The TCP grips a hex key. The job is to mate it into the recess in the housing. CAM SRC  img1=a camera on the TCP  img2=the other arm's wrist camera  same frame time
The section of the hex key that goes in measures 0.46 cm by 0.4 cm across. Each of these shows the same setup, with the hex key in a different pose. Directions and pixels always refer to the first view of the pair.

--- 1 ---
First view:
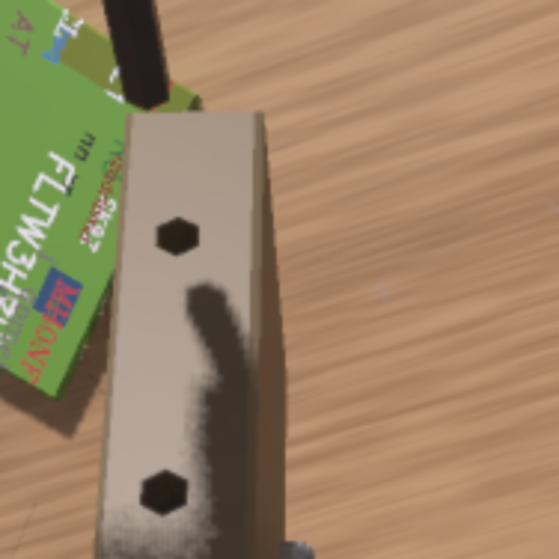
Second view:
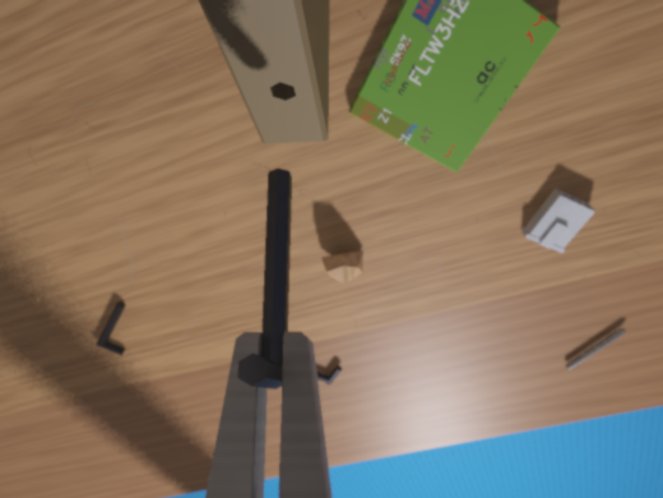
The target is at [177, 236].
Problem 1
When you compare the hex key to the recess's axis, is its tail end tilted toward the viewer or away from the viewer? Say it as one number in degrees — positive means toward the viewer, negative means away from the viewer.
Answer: 0
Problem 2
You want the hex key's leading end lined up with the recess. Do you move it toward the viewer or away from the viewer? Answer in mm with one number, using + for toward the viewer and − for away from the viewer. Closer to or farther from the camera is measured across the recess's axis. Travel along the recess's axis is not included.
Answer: 0
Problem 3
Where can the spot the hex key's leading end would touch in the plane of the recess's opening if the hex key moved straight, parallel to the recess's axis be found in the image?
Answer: [177, 236]
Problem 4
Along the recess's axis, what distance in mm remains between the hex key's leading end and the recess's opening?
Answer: 17 mm

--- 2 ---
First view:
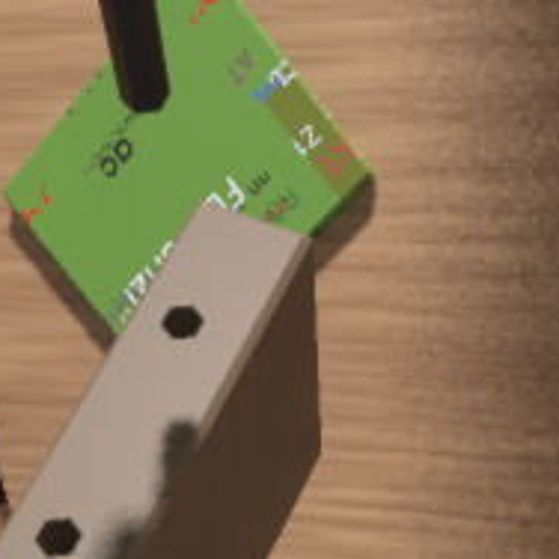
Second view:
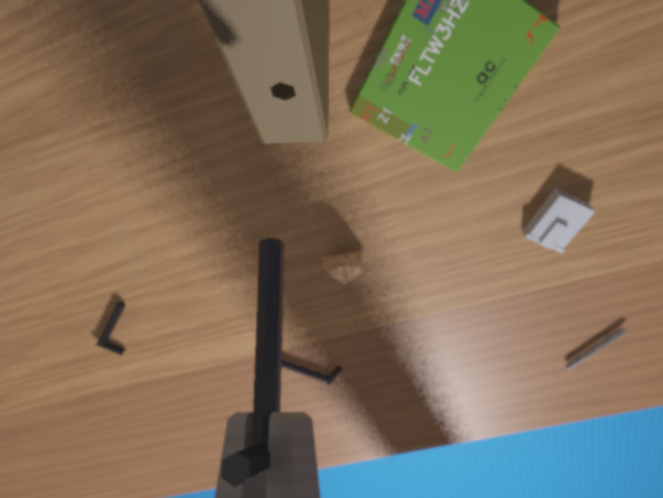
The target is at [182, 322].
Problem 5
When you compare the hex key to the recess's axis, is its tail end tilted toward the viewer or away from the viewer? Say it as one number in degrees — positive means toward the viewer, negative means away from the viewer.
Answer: -1
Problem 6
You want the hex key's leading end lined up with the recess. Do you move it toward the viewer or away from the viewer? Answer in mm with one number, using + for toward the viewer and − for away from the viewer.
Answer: 0
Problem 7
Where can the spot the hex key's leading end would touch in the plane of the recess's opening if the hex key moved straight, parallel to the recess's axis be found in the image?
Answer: [192, 323]
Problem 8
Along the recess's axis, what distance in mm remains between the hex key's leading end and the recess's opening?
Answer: 30 mm

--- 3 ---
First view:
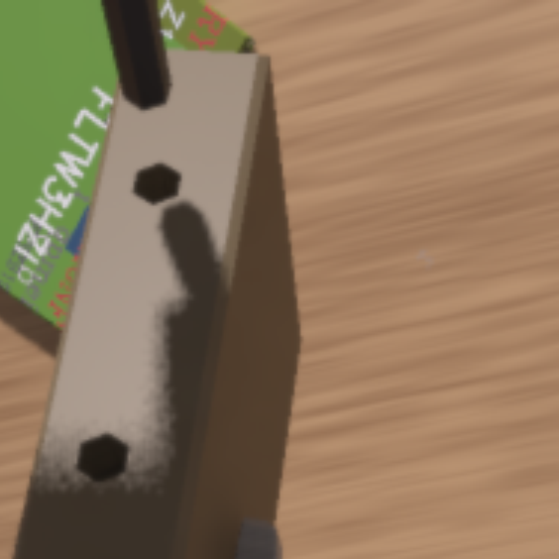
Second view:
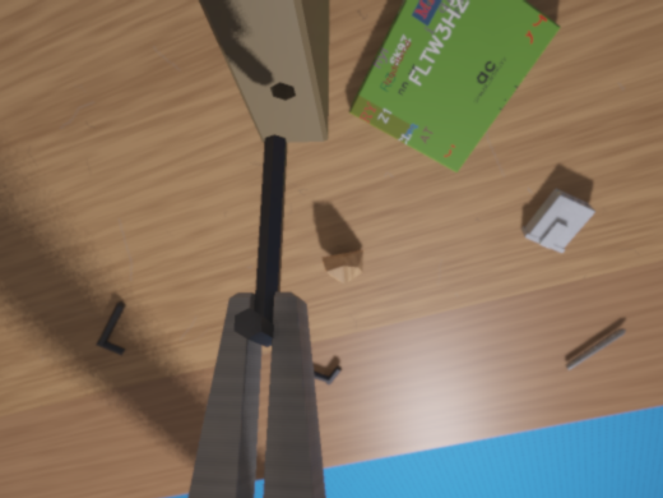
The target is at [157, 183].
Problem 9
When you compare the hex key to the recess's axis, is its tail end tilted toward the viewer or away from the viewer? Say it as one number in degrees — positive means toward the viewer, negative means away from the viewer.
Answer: -1
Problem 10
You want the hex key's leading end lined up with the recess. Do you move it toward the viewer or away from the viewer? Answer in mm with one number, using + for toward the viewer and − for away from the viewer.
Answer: 0
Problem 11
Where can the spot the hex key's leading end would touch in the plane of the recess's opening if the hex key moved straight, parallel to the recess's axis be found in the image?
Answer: [169, 179]
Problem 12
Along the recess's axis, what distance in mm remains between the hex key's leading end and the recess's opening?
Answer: 10 mm

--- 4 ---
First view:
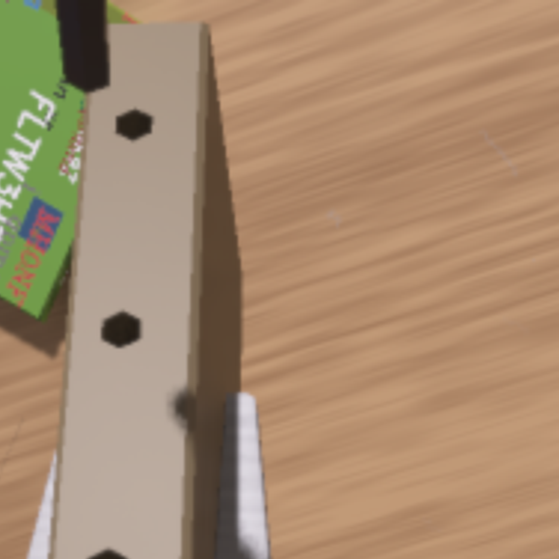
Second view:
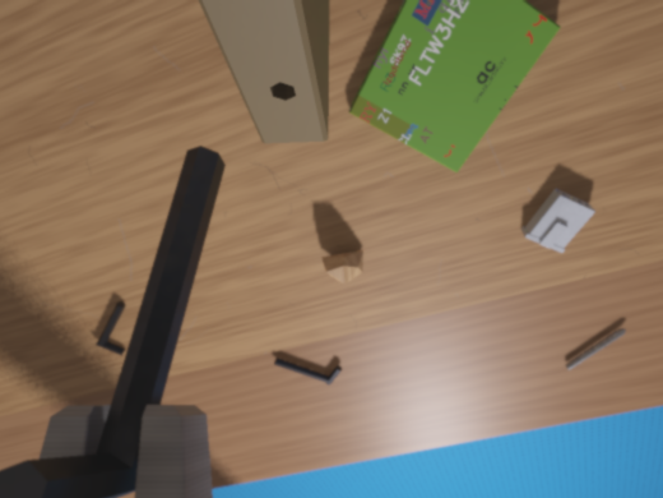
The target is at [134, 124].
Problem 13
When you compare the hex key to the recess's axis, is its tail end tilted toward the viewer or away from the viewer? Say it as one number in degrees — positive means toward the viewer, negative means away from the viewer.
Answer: 6
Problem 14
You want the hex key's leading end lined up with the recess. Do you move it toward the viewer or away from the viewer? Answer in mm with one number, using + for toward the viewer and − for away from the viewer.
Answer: -26
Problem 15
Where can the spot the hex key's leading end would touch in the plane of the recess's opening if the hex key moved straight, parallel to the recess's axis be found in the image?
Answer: [146, 299]
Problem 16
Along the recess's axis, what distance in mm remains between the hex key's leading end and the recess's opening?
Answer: 29 mm
